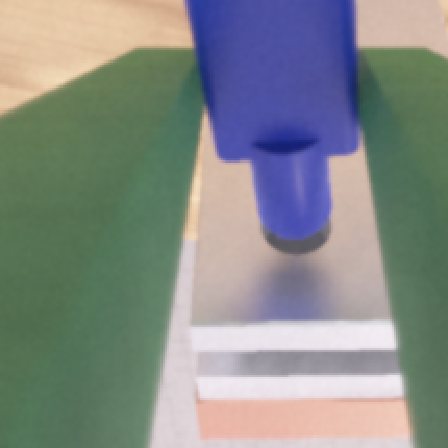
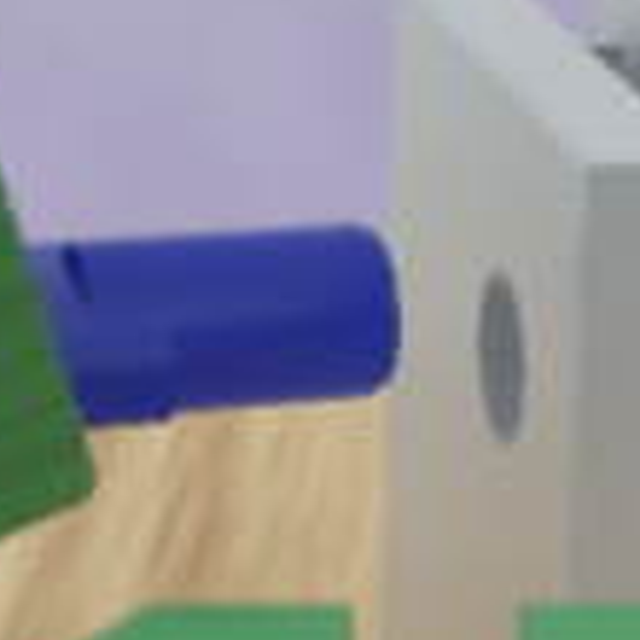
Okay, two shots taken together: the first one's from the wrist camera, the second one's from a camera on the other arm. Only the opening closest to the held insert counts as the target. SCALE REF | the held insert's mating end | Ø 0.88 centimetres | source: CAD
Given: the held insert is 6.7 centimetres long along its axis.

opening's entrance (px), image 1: (296, 224)
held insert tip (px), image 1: (295, 211)
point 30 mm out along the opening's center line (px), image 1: (299, 46)
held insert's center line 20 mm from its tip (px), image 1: (281, 92)
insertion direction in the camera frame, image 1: [0.00, 0.74, 0.67]
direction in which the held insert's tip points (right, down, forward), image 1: [0.08, 0.73, 0.68]
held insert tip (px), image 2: (376, 309)
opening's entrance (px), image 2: (500, 358)
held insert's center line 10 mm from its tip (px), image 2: (182, 323)
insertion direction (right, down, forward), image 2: [0.97, -0.08, 0.23]
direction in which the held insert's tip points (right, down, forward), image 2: [0.95, -0.11, 0.30]
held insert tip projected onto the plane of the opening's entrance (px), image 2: (504, 302)
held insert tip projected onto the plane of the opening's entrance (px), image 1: (294, 245)
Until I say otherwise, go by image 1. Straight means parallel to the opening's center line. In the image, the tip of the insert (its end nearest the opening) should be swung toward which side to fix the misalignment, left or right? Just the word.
left
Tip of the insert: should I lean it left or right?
Left.
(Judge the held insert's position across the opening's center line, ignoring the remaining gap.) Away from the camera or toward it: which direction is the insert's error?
Toward the camera.
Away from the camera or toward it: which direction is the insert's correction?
Away from the camera.
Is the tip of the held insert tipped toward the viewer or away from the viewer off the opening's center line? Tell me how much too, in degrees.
1° away
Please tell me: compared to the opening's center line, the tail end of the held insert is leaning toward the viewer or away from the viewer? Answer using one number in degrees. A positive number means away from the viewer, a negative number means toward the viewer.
-1
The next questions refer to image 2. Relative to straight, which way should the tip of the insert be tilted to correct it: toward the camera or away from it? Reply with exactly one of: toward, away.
toward
